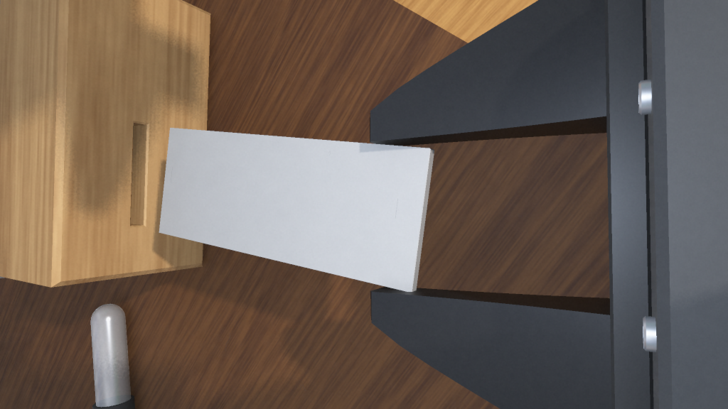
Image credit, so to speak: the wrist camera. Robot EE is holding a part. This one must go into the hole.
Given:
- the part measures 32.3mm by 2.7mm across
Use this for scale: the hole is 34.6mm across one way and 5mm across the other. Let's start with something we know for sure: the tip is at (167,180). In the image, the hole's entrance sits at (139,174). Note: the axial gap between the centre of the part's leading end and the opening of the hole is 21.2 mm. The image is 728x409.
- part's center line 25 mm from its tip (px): (227,189)
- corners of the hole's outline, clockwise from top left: (134,122), (147,124), (144,225), (131,225)
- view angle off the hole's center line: 36 degrees
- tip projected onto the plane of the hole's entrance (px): (123,179)
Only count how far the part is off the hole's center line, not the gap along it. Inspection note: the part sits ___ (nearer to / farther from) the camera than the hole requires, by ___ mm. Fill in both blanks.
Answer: Nearer to, 5.9 mm
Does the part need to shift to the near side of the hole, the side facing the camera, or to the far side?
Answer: far
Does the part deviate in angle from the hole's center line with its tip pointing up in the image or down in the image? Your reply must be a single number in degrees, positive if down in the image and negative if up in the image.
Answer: -5
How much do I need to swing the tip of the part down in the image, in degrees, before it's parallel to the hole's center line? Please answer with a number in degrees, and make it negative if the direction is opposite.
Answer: +5
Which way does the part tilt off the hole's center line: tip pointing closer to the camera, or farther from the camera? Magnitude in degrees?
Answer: 1 degree farther
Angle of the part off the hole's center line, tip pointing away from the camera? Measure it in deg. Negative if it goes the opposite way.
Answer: +1
